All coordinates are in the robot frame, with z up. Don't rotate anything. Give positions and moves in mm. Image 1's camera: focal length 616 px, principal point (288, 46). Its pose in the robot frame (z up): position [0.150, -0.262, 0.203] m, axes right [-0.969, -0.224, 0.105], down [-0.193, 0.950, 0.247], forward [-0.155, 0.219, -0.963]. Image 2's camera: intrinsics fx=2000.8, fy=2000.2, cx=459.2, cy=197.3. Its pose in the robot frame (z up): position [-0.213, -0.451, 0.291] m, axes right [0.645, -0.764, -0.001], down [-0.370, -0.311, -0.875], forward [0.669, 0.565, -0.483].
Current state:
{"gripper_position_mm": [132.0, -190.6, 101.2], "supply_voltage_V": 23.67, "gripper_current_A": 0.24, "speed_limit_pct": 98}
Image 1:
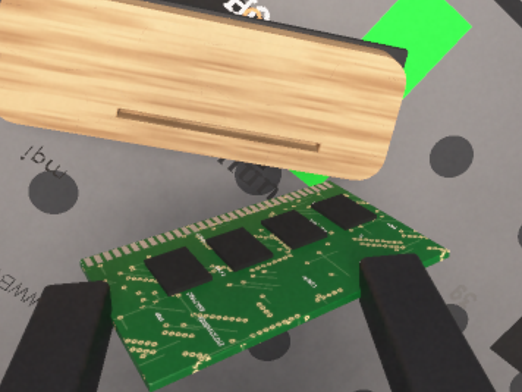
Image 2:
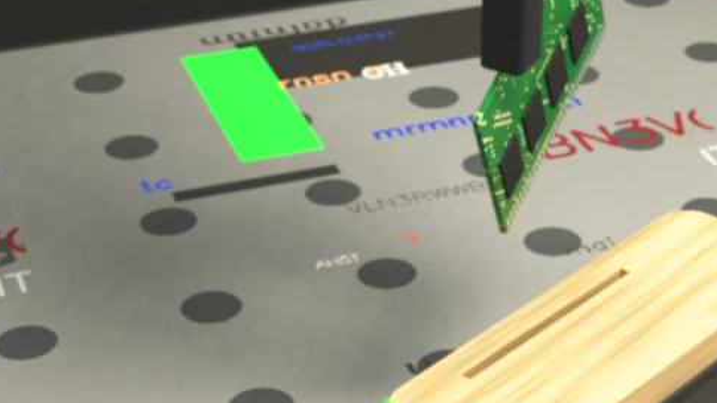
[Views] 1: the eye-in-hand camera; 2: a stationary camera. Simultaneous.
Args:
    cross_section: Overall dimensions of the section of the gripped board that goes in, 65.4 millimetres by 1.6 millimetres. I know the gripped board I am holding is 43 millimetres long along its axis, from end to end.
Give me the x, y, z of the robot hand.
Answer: [132.0, -190.6, 101.2]

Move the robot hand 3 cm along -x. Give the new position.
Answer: [102.0, -190.6, 101.2]

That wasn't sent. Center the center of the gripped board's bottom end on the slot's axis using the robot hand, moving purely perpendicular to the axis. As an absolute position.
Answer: [131.5, -190.5, 101.2]
